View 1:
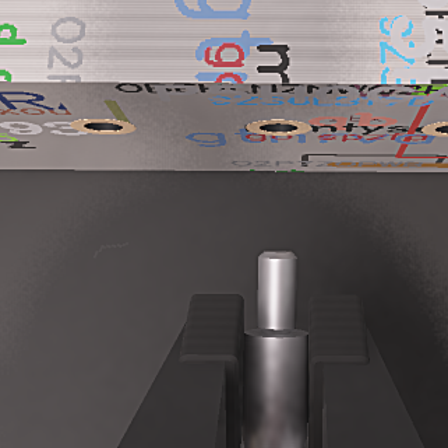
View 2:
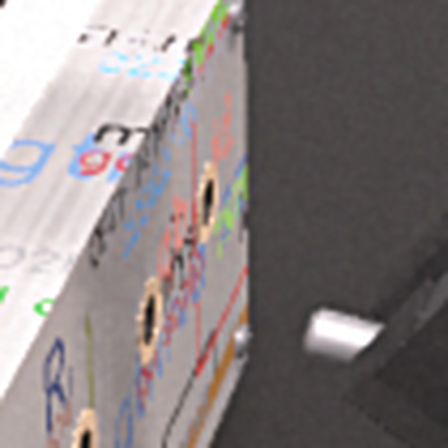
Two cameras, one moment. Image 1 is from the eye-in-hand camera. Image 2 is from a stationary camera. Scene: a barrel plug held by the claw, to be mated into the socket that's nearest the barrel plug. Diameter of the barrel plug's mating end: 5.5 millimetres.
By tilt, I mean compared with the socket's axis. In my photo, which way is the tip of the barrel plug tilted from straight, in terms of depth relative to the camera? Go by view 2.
Toward the camera
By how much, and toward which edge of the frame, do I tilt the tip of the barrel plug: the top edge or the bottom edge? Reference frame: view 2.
8° toward the bottom edge
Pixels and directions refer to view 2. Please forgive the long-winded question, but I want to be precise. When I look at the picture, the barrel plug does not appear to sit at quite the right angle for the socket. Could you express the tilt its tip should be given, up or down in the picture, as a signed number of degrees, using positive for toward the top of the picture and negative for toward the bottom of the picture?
-8°
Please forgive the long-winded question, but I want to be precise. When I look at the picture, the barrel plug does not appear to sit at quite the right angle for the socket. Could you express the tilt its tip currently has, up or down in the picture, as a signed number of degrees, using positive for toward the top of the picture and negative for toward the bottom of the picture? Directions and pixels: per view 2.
+8°
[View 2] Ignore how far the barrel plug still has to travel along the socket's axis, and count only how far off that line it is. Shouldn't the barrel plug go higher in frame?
No
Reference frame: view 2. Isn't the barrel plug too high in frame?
Yes
